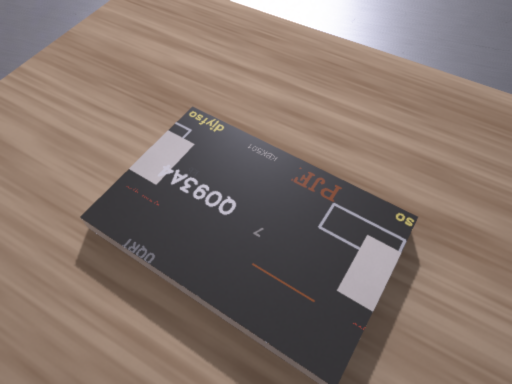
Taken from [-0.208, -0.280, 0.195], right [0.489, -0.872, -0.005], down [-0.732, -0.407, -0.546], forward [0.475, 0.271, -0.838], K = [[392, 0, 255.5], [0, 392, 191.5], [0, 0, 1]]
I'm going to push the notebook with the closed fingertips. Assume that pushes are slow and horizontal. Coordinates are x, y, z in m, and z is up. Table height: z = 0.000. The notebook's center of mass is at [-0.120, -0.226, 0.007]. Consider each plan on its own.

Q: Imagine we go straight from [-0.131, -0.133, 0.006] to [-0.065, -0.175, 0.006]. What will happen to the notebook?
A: It slides, and turns clockwise by about 20° (seen from above).

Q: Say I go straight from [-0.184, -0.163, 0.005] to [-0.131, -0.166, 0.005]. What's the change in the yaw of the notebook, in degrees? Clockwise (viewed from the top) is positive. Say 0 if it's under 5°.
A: 19

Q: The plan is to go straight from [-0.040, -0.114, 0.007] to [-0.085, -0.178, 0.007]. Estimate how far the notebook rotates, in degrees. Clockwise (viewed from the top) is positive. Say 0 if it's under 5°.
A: 0

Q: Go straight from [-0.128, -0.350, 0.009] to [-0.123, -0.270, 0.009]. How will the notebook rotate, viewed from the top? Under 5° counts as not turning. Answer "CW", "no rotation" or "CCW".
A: no rotation

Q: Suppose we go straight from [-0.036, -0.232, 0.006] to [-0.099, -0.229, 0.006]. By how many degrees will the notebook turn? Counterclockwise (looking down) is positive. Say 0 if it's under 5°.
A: 0

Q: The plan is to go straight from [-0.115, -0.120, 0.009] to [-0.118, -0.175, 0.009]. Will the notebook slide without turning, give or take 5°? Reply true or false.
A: true

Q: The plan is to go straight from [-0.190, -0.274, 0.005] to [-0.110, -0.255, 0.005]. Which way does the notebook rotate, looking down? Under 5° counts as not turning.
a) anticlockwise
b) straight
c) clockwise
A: a

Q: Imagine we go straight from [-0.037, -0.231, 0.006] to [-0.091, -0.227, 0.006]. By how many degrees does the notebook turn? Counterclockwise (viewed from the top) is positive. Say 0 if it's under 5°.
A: 0

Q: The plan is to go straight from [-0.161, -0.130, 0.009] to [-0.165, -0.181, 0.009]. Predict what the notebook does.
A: It slides, and turns counterclockwise by about 15° (seen from above).

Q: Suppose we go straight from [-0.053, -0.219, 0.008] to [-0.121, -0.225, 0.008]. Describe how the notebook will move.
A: It slides along with almost no turn.
